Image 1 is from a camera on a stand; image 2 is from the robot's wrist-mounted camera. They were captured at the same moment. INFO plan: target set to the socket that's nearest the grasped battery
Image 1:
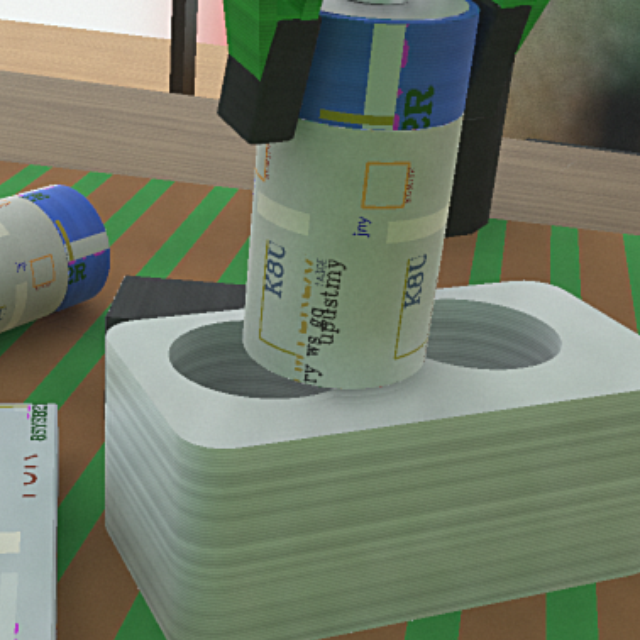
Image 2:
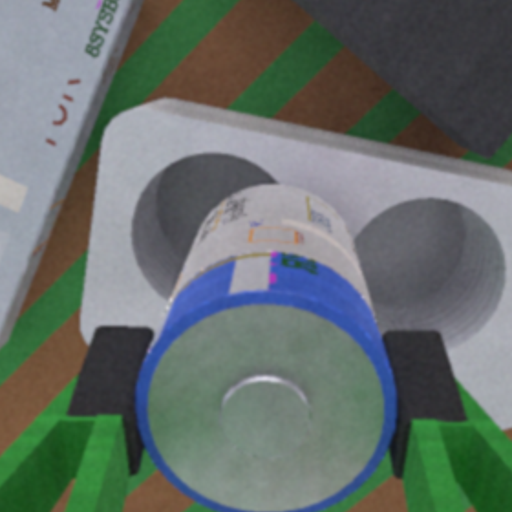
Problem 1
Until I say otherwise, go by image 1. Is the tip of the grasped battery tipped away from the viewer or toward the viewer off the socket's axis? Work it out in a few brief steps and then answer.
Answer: Tip at (333, 346)
50 mm back along its center line: (365, 68)
If it were straight, that would be at (361, 64)
The difference has a component of 3.0 px toward the viewer
At about 1.24 px/mm, that's 3.0 / 1.24 = 2.4 mm
Its tail end leans asin(2.4 / 50) = 3° that way, so its tip points away from the viewer
Answer: away
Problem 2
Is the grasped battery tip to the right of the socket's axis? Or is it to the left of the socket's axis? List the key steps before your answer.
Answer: Tip at (333, 346), socket at (262, 356)
Gap along the axis ≈ 1.7 mm
Pushed straight in, it lands at (332, 355)
Its miss has a component of 70.0 px to the right
Scale that way ≈ 5.56 px/mm
Offset = 70.0 / 5.56 = 12.6 mm
Answer: right
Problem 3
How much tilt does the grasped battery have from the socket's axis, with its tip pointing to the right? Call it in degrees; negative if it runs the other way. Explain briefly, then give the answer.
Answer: Tip at (333, 346)
50 mm back along its center line: (365, 68)
If it were straight, that would be at (361, 64)
The difference has a component of 4.1 px to the right
At about 6.23 px/mm, that's 4.1 / 6.23 = 0.7 mm
Its tail end leans asin(0.7 / 50) = 1° that way, so its tip points to the left
Answer: -1
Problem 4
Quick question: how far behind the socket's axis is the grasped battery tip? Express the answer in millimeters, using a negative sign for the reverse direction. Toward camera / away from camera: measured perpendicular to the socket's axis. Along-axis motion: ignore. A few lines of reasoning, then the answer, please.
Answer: Image 1: tip at (333, 346), socket at (262, 356)
Image 2: tip at (274, 265), socket at (214, 238)
Let g be the gap along the axis, d the offset away from image 1's camera, and s the offset to the right in image 1
s ≈ 12.6 mm
In image 1 it looks 2.8 mm out along the axis: 0.91 g + 0.41 d - 0.01 s = 2.8
In image 2 it looks 1.5 mm out along the axis: 0.24 g - 0.92 d + 0.32 s = 1.5
Solving: g = 1.8 mm, d = 3.2 mm
Answer: 3.2
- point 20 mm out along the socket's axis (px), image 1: (269, 251)
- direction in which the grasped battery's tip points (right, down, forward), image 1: [-0.05, 0.87, 0.49]
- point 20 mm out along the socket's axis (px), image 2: (206, 263)
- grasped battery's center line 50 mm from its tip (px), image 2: (267, 375)
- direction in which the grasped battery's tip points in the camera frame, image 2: [0.02, -0.39, 0.92]
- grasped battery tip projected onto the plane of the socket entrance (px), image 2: (274, 263)
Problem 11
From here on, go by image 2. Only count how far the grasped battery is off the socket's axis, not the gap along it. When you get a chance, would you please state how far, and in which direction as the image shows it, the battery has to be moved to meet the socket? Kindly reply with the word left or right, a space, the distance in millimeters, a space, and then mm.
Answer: left 11.9 mm
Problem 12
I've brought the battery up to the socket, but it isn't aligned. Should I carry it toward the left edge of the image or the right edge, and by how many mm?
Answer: The left edge, 11.9 mm
